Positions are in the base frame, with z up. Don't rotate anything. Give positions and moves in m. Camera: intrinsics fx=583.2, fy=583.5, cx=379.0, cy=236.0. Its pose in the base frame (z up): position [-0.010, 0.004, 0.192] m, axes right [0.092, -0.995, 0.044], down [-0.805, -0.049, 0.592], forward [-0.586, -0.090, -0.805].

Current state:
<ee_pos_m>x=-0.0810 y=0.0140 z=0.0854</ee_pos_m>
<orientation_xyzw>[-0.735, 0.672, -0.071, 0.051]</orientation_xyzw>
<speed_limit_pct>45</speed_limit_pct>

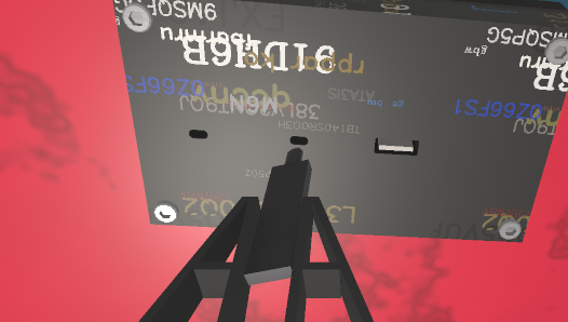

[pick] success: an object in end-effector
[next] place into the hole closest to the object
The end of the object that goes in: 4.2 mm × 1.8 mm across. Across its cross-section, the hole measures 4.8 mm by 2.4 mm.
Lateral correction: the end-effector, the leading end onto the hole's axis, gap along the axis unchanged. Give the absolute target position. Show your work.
Now at x=-0.0810 y=0.0140 z=0.0854
Move by x=-0.0034 y=0.0000 z=0.0000
x: -0.0810 - 0.0034 = -0.0844
y: 0.0140 + 0.0000 = 0.0140
z: 0.0854 + 0.0000 = 0.0854
Answer: x=-0.0844 y=0.0140 z=0.0854

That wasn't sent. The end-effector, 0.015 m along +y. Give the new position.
x=-0.0810 y=0.0290 z=0.0854
